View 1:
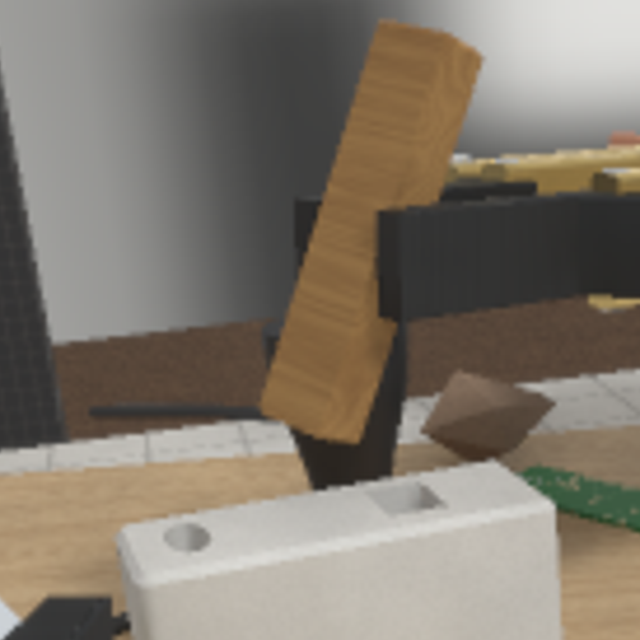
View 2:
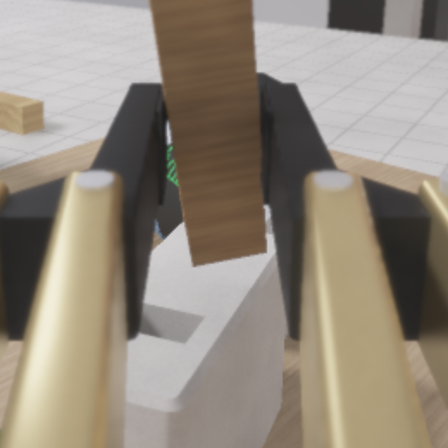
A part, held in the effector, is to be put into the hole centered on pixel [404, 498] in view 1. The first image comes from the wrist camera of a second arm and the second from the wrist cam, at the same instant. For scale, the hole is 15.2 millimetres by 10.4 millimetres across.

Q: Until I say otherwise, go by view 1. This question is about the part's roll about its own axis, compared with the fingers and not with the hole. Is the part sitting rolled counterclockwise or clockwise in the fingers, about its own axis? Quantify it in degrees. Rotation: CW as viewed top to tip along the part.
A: counterclockwise, 10°
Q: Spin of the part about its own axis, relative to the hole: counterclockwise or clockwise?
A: counterclockwise
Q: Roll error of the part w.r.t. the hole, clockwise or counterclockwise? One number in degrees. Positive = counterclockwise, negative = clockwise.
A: 30
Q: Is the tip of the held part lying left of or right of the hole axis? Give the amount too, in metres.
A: left, 0.0152 m
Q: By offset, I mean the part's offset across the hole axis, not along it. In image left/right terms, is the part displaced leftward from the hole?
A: Yes
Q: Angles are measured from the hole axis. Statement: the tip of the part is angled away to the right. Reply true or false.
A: false
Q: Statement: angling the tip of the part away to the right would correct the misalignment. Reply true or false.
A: true
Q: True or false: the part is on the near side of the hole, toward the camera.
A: False
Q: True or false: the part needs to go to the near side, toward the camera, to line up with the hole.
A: True
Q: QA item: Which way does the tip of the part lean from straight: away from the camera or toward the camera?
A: The tip leans 10° toward the camera.
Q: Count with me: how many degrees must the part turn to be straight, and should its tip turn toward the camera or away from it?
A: 10 degrees, away from the camera.
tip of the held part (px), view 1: [307, 429]
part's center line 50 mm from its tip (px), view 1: [399, 138]
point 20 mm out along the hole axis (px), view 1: [393, 383]
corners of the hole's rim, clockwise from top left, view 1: [363, 491], [420, 481], [447, 505], [388, 516]
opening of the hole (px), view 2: [159, 321]
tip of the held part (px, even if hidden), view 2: [225, 242]
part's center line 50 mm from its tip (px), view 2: [203, 43]
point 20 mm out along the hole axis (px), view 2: [159, 226]
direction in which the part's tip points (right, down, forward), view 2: [0.08, 0.75, 0.65]
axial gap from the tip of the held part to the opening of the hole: 0.0123 m
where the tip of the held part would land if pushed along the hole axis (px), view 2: [223, 297]
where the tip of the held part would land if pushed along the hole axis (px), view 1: [315, 498]
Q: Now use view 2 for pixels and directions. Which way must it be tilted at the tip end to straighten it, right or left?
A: left
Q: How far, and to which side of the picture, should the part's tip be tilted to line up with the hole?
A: 6° to the left
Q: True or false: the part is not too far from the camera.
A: False
